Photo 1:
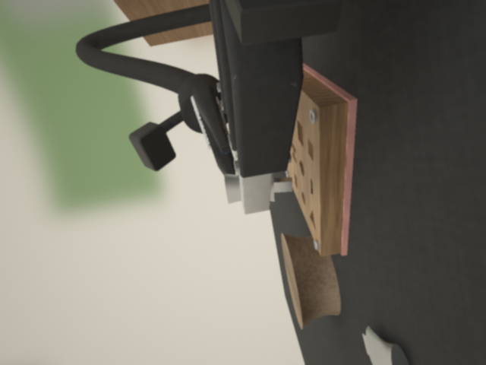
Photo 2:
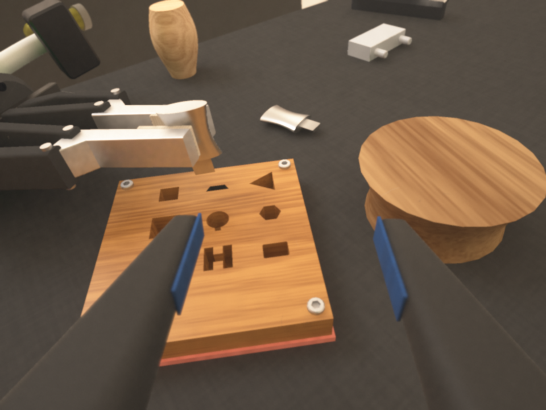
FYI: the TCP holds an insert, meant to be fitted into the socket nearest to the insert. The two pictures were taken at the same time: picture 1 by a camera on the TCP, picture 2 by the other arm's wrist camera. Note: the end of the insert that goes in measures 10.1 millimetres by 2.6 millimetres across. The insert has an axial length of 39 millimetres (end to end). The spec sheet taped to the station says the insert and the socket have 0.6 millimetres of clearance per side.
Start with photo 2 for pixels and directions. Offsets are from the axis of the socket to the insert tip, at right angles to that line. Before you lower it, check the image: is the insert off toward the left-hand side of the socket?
Yes

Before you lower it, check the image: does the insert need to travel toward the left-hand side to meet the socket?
No

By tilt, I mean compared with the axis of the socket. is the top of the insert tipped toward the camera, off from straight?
yes

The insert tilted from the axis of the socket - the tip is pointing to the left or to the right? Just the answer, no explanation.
right

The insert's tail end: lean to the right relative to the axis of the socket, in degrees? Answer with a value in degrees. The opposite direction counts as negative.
-4.7
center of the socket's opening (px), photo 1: (311, 187)
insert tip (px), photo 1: (292, 185)
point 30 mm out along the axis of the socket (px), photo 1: (262, 196)
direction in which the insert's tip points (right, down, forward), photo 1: [0.99, -0.06, -0.08]
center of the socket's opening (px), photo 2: (217, 187)
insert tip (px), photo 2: (205, 171)
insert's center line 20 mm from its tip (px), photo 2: (194, 141)
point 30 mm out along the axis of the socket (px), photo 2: (206, 140)
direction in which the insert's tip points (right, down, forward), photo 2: [0.12, 0.62, 0.77]
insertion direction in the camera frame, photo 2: [0.07, 0.71, 0.70]
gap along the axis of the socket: 11.6 mm
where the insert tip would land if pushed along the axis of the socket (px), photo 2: (209, 188)
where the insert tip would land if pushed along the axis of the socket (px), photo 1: (311, 181)

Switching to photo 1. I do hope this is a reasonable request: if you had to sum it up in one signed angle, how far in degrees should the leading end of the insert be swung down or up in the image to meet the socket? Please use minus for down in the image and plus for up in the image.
+6.6°

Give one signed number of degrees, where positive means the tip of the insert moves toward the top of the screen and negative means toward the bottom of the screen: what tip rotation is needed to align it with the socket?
6.6
